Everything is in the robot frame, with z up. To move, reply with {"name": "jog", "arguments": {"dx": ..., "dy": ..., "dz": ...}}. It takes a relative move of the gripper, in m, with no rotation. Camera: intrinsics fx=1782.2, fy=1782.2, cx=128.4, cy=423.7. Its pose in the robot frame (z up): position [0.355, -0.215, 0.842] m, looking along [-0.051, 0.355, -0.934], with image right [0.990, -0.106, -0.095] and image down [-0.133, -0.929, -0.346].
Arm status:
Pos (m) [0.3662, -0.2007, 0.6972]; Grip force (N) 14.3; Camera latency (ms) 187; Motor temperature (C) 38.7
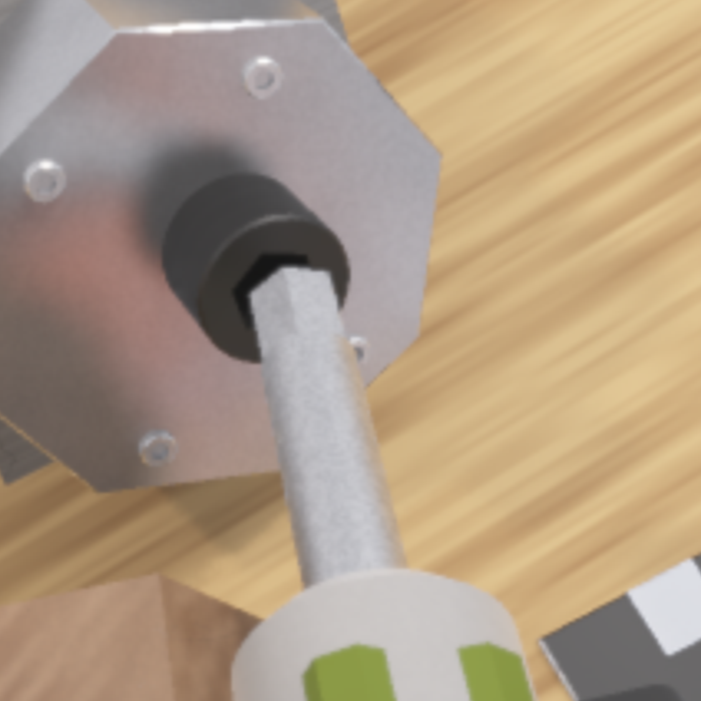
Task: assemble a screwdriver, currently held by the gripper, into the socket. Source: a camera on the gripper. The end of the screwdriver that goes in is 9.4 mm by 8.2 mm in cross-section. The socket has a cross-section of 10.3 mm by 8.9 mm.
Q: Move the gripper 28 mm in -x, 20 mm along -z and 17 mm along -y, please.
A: {"name": "jog", "arguments": {"dx": -0.0280, "dy": -0.0170, "dz": -0.0200}}
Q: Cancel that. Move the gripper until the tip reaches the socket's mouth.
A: {"name": "jog", "arguments": {"dx": -0.0014, "dy": 0.0038, "dz": -0.0069}}
